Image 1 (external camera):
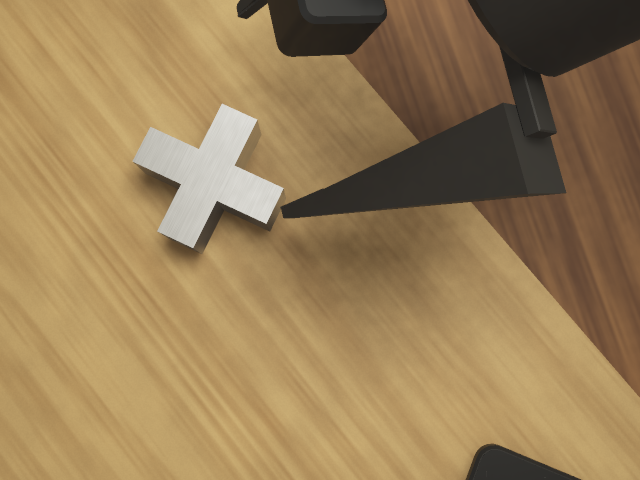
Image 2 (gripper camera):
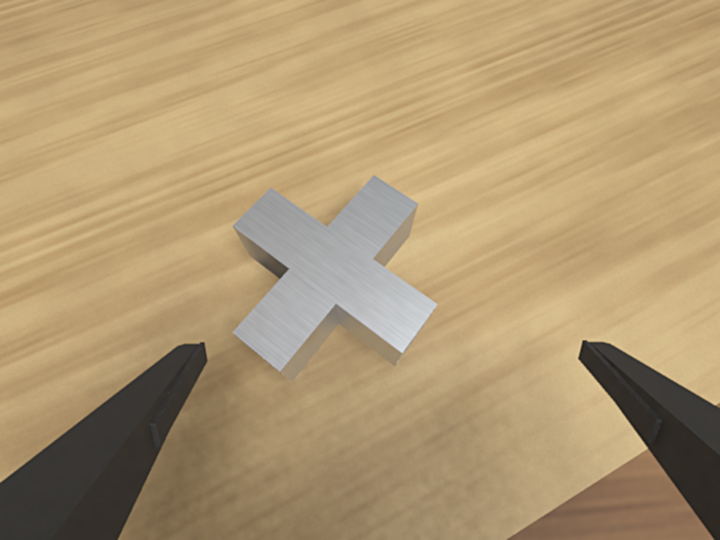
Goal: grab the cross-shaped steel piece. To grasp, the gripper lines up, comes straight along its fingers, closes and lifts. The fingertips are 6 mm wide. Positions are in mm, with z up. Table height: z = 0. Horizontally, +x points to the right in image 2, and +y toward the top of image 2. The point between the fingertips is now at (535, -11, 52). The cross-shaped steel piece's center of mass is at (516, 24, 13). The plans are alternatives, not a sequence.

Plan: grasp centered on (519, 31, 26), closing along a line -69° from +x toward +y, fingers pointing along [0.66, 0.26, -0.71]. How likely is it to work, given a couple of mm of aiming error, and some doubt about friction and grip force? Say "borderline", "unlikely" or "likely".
unlikely

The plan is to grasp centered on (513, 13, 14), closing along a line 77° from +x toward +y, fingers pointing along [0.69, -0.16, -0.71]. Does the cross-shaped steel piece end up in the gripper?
Yes.

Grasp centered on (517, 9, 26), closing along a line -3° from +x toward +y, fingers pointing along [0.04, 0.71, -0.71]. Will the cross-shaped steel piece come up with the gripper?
No
